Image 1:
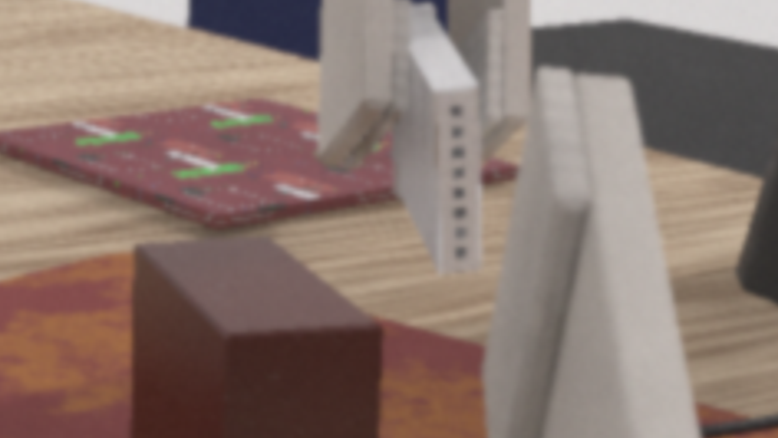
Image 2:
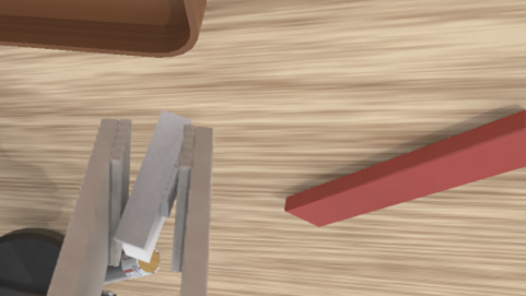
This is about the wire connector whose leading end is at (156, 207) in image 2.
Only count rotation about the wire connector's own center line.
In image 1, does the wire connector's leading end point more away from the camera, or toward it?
toward

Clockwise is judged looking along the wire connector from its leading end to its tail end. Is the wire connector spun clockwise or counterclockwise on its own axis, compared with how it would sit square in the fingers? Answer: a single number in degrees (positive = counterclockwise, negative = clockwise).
14

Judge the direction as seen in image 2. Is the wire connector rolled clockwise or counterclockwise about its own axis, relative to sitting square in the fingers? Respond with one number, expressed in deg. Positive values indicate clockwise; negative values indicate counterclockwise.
14
